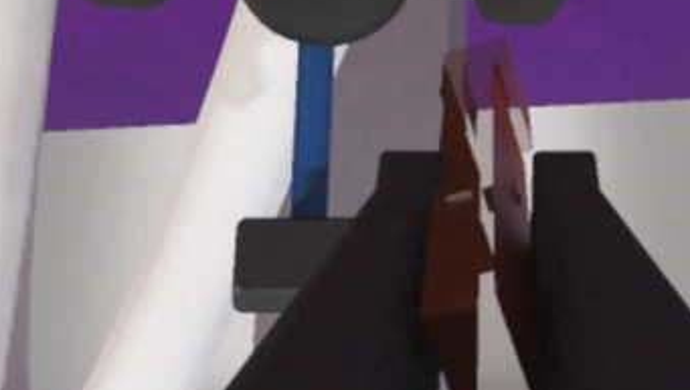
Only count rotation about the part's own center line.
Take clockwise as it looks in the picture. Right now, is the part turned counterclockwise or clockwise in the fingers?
Counterclockwise
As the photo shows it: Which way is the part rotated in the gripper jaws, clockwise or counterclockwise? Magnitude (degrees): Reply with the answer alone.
Counterclockwise, 17°
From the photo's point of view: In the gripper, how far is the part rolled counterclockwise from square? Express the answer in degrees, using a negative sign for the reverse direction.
17
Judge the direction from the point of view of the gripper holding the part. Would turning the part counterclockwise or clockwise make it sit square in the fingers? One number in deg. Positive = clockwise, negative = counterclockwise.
17
